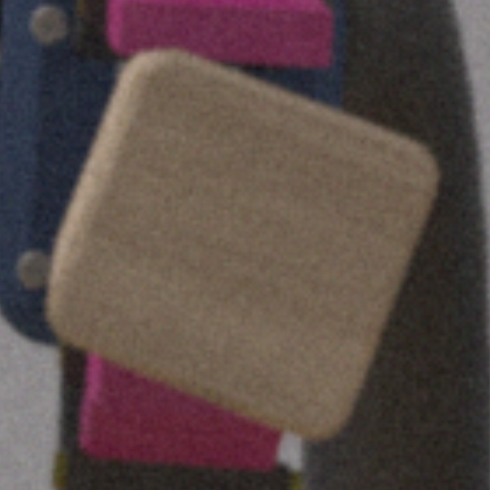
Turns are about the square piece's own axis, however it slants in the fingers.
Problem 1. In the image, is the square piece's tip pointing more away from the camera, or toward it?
toward
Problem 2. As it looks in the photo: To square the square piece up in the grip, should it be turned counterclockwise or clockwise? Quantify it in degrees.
counterclockwise, 18°
